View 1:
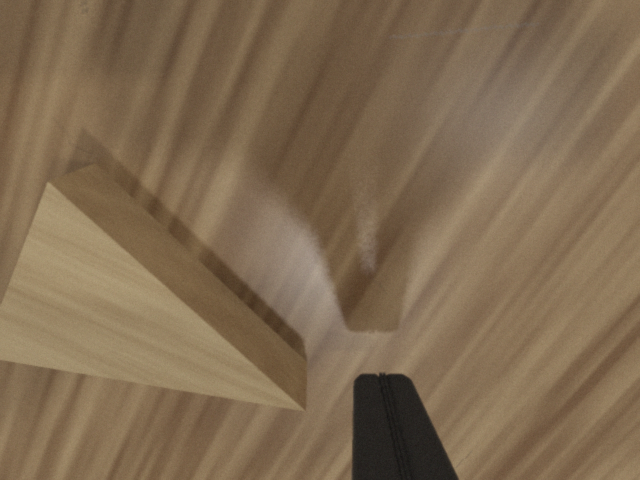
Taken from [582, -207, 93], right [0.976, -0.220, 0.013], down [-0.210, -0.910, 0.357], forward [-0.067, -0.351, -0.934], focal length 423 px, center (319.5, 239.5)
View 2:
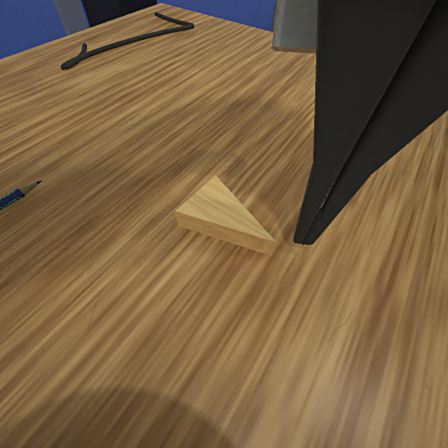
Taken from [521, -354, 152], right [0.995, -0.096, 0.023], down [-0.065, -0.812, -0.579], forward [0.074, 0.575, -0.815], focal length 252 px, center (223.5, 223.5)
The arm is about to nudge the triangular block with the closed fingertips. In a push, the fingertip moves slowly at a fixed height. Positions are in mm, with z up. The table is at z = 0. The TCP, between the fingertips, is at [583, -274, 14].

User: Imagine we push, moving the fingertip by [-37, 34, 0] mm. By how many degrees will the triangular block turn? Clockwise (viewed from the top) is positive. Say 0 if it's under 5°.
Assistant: 0
